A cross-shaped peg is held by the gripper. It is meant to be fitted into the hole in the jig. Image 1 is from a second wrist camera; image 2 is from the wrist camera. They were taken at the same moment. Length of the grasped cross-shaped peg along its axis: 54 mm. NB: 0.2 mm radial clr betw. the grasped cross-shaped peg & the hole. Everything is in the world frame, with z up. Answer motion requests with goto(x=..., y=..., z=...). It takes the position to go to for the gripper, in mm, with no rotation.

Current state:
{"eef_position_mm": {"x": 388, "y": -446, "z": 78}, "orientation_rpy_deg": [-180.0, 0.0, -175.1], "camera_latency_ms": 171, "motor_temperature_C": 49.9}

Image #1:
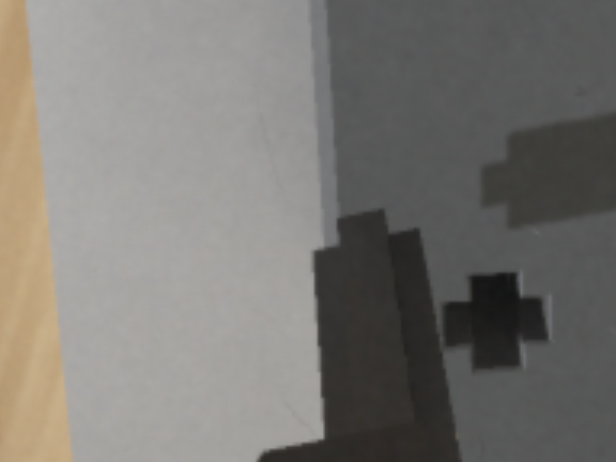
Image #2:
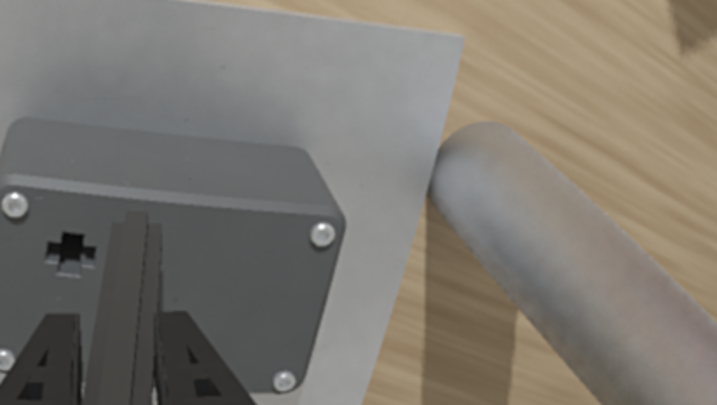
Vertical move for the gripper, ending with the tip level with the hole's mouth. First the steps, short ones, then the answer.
Now at {"x": 388, "y": -446, "z": 78}
Move by {"x": 0, "y": 0, "z": -8}
x: 388 + 0 = 388
y: -446 + 0 = -446
z: 78 - 8 = 70
Answer: goto(x=388, y=-446, z=70)
